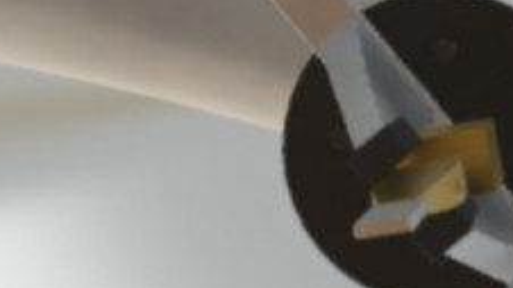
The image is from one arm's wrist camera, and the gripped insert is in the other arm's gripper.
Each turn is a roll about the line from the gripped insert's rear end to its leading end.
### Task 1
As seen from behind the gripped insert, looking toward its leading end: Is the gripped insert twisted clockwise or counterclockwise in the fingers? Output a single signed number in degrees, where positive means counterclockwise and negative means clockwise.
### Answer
29.3

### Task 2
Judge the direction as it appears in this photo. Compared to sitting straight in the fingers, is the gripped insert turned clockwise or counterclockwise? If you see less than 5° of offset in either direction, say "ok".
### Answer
Clockwise
